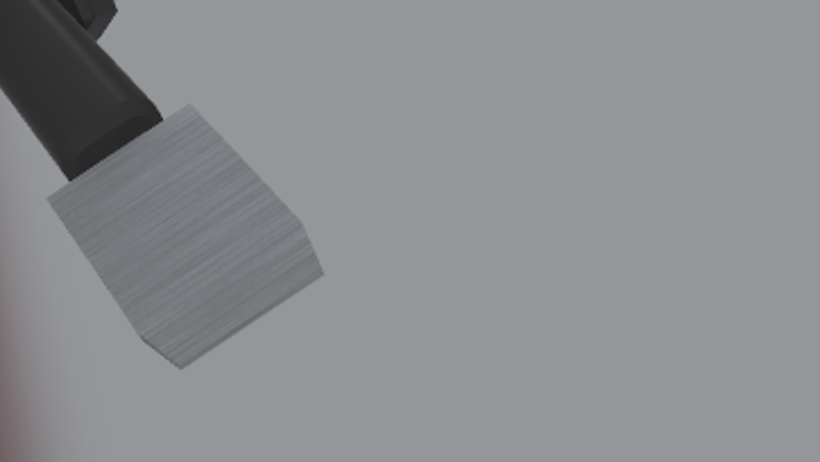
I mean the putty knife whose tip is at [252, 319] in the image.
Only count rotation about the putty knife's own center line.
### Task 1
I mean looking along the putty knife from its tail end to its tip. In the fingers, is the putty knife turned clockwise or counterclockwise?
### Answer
clockwise
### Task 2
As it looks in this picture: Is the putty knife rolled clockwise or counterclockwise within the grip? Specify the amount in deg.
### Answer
counterclockwise, 17 degrees
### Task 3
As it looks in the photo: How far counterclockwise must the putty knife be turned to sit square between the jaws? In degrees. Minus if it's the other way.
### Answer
-17
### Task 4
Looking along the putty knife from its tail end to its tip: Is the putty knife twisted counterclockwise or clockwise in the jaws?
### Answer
clockwise
